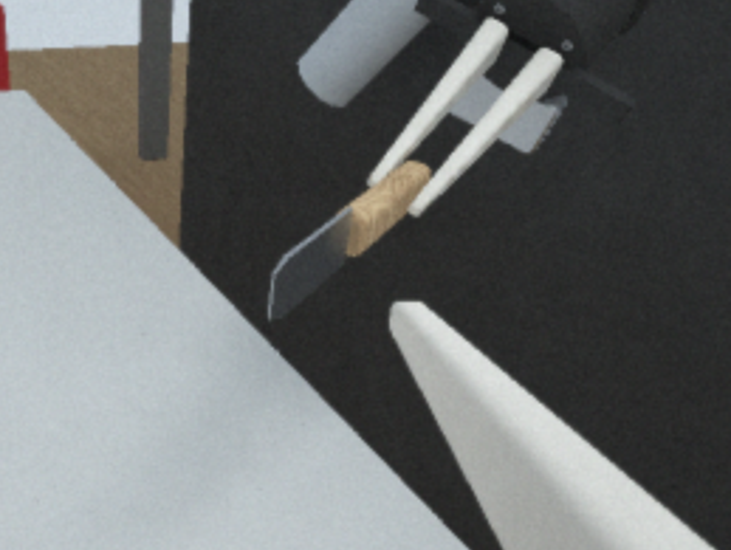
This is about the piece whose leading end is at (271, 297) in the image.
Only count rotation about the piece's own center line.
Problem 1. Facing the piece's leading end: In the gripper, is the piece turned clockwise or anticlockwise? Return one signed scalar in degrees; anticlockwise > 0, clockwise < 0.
18
